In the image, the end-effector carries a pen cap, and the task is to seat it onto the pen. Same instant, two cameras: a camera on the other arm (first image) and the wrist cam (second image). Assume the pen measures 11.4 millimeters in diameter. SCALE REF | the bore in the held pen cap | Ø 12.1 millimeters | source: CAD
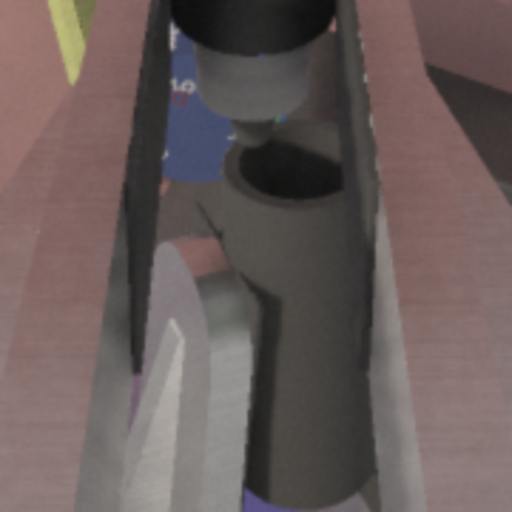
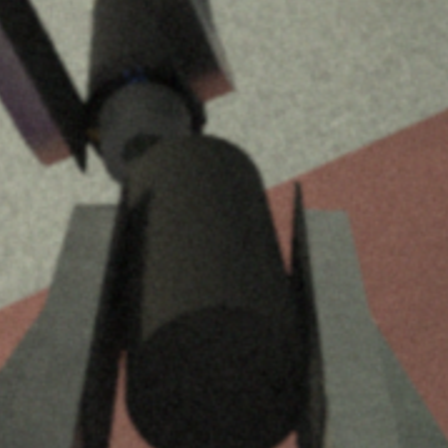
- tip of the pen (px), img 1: (252, 135)
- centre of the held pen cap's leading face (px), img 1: (300, 161)
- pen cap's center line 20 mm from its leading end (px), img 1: (303, 330)
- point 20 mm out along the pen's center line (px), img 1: (251, 303)
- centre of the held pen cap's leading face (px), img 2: (194, 197)
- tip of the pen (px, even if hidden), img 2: (146, 175)
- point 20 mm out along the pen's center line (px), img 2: (149, 274)
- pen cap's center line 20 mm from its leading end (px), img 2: (206, 291)
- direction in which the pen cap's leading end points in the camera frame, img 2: [-0.11, -0.32, 0.94]
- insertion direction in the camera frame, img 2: [-0.10, -0.37, 0.92]
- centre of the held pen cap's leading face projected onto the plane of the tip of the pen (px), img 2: (192, 176)
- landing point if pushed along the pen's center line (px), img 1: (301, 120)
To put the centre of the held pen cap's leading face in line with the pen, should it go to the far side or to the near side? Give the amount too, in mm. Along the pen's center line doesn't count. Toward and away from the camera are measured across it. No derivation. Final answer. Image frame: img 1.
2 mm to the near side
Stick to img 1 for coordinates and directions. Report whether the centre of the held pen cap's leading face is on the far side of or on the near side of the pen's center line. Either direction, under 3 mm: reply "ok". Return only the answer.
ok
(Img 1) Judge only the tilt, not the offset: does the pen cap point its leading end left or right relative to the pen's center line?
left
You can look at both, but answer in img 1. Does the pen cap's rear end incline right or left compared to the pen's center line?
right
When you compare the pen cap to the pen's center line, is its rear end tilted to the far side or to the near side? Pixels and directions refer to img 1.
near side
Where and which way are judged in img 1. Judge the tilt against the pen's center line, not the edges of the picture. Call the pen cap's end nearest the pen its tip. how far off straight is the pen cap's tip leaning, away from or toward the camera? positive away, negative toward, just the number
+3°
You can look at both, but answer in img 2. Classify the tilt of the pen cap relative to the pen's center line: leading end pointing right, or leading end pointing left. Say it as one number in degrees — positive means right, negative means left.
0
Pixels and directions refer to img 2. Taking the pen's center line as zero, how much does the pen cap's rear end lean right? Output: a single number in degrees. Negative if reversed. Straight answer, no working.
0
